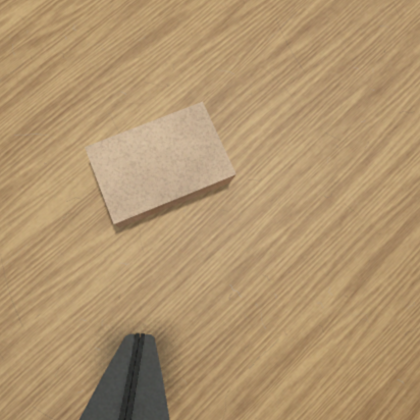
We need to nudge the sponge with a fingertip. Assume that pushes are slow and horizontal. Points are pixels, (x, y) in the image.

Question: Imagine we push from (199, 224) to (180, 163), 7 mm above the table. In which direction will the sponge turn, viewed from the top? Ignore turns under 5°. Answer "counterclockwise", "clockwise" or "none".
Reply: counterclockwise

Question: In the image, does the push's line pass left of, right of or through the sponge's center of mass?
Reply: Right of it

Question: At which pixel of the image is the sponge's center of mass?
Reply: (160, 165)

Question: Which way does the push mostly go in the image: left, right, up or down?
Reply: up
